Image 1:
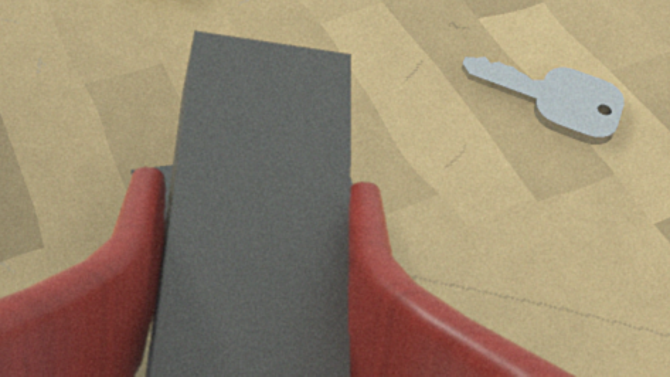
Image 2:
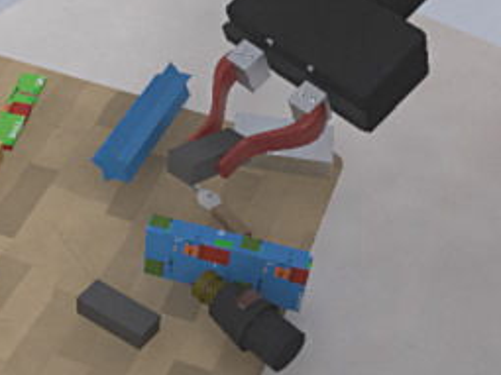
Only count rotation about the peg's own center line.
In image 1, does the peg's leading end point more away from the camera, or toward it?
Away
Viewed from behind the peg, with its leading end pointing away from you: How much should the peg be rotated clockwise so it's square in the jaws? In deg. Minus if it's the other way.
-7
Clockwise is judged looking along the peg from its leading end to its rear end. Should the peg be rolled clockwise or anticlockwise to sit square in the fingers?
Clockwise
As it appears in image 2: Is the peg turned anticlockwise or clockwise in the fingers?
Anticlockwise
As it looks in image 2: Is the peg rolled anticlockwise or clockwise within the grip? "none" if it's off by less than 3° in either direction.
Anticlockwise
